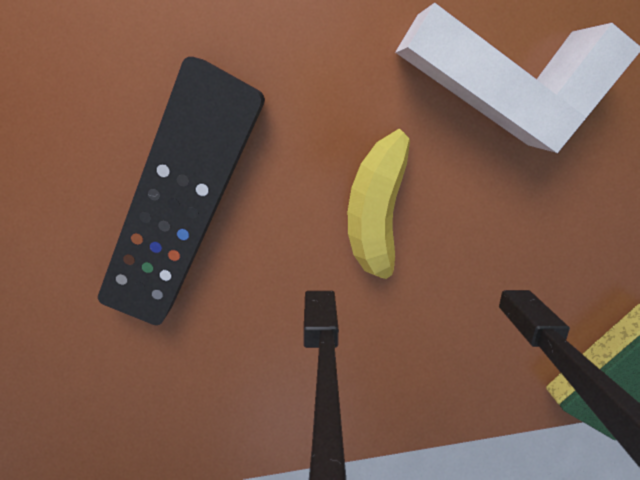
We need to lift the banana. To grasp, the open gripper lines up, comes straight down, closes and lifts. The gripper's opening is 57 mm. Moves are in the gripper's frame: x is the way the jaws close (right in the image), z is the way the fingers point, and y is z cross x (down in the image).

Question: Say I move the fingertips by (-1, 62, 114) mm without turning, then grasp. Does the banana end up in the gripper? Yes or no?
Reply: No
